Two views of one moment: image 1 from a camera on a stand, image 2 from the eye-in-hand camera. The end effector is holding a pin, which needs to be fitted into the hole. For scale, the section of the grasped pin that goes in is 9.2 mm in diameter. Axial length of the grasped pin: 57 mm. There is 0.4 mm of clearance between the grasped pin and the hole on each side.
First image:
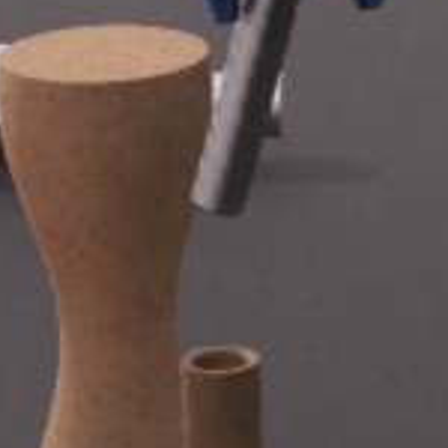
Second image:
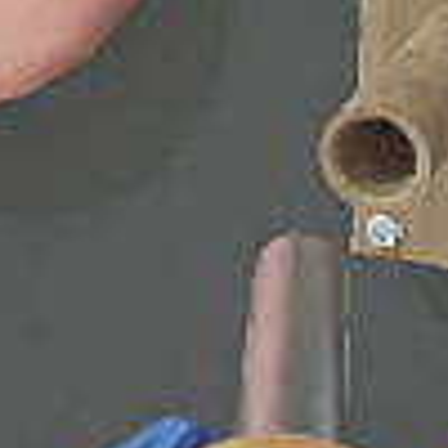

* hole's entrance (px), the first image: (220, 359)
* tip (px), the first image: (216, 209)
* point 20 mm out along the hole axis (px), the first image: (215, 248)
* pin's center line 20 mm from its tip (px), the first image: (245, 97)
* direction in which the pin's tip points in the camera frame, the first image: [-0.25, 0.91, 0.34]
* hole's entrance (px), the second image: (374, 159)
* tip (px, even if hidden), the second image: (302, 271)
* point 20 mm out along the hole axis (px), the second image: (322, 225)
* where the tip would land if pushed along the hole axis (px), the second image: (377, 174)
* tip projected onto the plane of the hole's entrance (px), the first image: (223, 362)
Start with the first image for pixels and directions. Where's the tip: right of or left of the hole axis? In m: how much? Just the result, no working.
right, 0.0005 m
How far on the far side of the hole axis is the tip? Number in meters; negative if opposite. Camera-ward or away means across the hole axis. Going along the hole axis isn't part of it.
-0.0018
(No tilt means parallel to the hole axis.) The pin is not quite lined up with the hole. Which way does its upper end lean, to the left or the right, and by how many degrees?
To the right, 17°
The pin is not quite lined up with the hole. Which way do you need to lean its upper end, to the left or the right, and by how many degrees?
To the left, 17°
